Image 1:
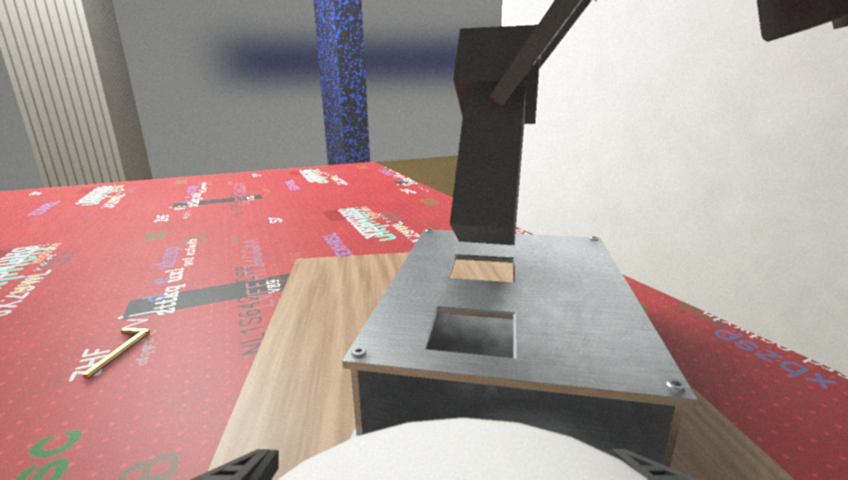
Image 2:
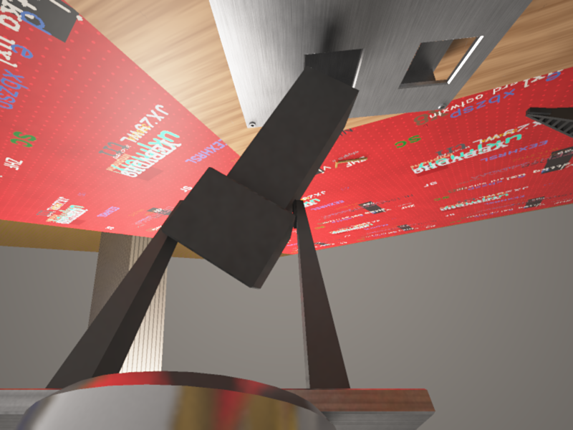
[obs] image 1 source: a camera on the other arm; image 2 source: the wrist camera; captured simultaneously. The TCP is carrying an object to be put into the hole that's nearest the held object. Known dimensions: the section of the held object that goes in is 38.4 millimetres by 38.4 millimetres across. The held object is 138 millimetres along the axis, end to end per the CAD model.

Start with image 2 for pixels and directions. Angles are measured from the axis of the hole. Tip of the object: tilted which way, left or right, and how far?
33° to the right
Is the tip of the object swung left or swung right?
It's swung right.
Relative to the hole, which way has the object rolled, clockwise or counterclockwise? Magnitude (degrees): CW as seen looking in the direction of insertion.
Clockwise, 4°
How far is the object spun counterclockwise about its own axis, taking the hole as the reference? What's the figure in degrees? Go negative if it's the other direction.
-4
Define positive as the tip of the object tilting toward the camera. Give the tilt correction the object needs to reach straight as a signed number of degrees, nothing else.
11
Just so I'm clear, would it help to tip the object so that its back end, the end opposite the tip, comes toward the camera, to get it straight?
No
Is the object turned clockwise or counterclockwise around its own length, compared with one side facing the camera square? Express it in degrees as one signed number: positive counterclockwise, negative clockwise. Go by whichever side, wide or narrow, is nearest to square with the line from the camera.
14
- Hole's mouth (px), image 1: (482,266)
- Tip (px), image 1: (483,235)
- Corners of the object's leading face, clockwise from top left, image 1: (450,225), (512,228), (513,245), (459,241)
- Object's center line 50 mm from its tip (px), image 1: (490,164)
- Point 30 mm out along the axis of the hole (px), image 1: (484,222)
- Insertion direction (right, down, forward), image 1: [0.01, 0.94, 0.33]
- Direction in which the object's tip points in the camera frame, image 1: [-0.13, 0.96, -0.25]
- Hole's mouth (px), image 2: (330,76)
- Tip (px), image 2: (327,98)
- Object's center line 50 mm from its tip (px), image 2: (293,150)
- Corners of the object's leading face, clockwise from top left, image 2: (308,66), (358,89), (344,125), (303,105)
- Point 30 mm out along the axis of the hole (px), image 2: (336,109)
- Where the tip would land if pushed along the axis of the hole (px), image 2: (324,76)
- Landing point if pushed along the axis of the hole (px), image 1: (482,264)
